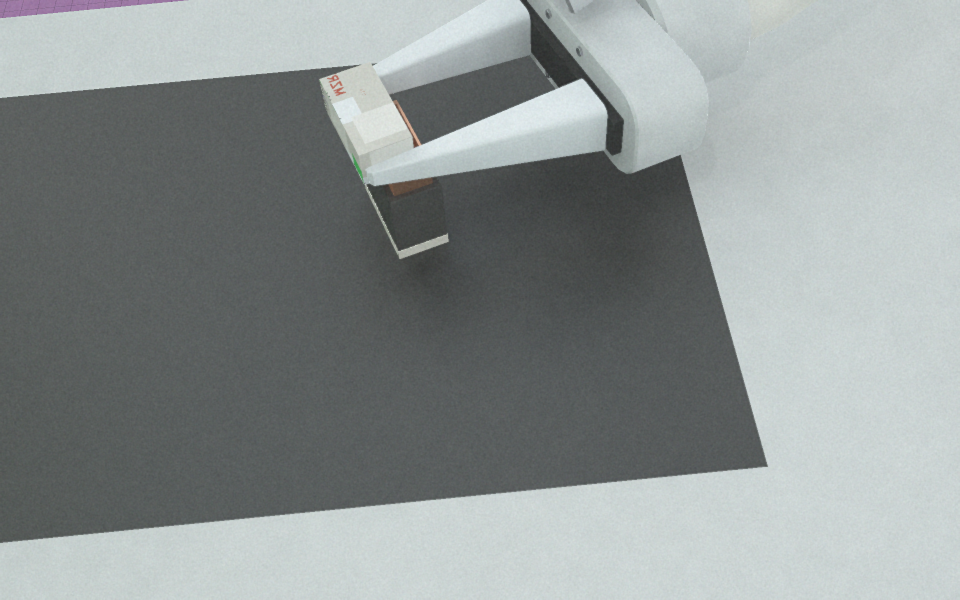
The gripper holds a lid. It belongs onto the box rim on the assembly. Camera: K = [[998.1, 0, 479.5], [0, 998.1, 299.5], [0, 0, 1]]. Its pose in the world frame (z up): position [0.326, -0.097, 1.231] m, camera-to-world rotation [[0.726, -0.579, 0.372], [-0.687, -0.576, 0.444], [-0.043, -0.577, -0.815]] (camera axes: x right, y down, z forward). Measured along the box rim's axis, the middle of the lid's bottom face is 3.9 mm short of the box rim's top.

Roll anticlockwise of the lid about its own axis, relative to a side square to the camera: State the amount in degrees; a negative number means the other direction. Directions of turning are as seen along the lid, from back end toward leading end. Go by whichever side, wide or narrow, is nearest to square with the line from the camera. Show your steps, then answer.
Across its leading end, its midline runs from [344, 147] to [395, 128]
Square to the camera, that would run from [343, 142] to [396, 133]
So it's rolled about 14° anticlockwise
=> 14
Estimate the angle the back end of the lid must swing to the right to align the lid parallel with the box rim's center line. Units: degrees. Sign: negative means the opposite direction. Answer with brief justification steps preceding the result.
Leading end at [370, 137]
20 mm back along its center line: [365, 110]
If it were straight, that would be at [364, 108]
The difference has a component of 0.4 px to the right
At about 2.06 px/mm, that's 0.4 / 2.06 = 0.2 mm
Its back end leans asin(0.2 / 20) = 1° that way, so its leading end points to the left
=> -1
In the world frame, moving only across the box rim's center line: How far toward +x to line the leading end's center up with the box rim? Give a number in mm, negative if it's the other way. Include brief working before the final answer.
Move to the right ≈ 12.0 mm, along [0.84, -0.55, 0.00]
Move away from the viewer ≈ 2.6 mm, along [0.55, 0.84, 0.00]
x: 12.0 × 0.84 + 2.6 × 0.55 = 11.5 mm
=> 11.5
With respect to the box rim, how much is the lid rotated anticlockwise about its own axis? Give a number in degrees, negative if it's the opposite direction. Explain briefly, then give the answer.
Across its leading end, its midline runs from [344, 147] to [395, 128]
Matched to the box rim, that would run from [344, 146] to [395, 129]
So it's rolled about 2° anticlockwise
=> 2
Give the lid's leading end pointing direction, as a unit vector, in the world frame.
[0.03, 0.06, -1.00]
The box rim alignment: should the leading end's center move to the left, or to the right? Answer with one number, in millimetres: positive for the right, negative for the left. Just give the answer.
12.0
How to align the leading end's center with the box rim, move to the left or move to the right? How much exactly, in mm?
right, 12.0 mm
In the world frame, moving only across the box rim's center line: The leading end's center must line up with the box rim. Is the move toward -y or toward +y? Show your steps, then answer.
Move to the right ≈ 12.0 mm, along [0.84, -0.55, 0.00]
Move away from the viewer ≈ 2.6 mm, along [0.55, 0.84, 0.00]
y: 12.0 × -0.55 + 2.6 × 0.84 = -4.4 mm
=> -y
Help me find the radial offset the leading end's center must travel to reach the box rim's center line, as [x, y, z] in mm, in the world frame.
[11.5, -4.3, 0.0]
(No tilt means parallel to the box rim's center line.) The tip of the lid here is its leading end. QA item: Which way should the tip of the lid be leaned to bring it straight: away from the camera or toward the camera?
The tip should be leaned 3° toward the camera.
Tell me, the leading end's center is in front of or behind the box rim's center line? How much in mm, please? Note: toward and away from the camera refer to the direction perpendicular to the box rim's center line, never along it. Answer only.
in front, 2.6 mm
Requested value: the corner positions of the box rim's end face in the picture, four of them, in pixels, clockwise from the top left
[358, 112], [396, 99], [430, 161], [390, 174]
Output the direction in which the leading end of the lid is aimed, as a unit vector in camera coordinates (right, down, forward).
[0.02, 0.53, 0.85]
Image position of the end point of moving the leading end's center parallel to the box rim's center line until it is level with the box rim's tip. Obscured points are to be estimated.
[371, 143]
